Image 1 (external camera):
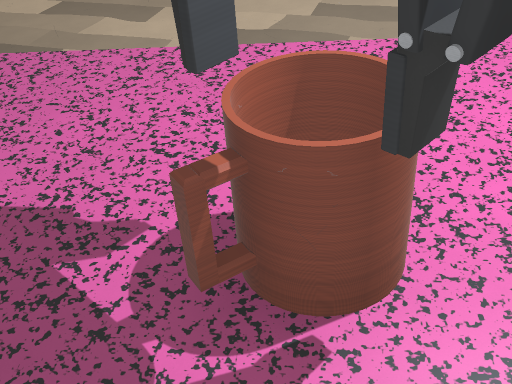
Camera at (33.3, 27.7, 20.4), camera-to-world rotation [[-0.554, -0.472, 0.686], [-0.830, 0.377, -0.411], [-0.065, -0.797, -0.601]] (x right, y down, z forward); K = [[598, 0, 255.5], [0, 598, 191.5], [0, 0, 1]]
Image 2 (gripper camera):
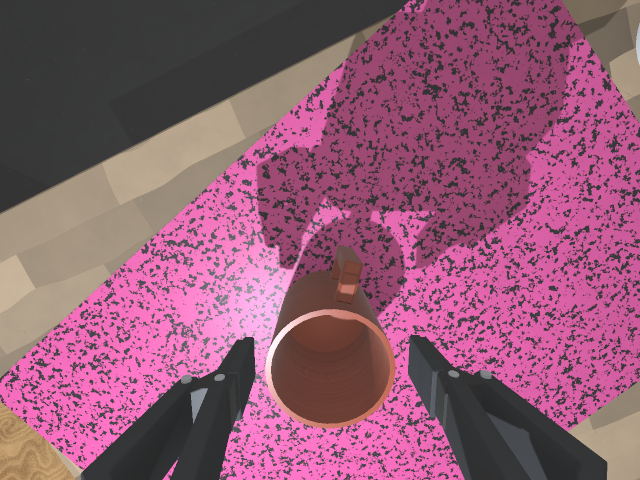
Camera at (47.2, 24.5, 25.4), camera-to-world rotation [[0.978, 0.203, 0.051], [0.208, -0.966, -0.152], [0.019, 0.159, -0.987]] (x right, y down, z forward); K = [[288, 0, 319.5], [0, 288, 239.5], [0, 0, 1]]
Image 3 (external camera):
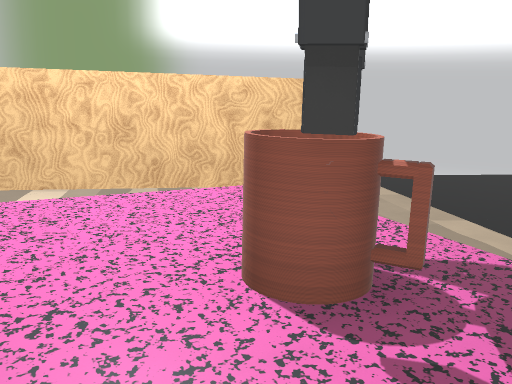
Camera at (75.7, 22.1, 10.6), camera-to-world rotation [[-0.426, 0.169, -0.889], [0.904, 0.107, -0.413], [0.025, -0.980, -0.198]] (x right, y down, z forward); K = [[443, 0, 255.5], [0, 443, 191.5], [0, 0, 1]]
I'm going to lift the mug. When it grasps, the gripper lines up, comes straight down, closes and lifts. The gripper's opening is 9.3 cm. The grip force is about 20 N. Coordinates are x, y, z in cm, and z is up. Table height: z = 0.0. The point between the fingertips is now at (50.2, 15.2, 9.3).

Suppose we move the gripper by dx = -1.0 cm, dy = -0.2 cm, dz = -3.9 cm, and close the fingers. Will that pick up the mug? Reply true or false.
false

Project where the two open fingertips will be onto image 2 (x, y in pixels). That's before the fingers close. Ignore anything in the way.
(252, 327) and (378, 325)

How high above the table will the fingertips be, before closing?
5.4 cm
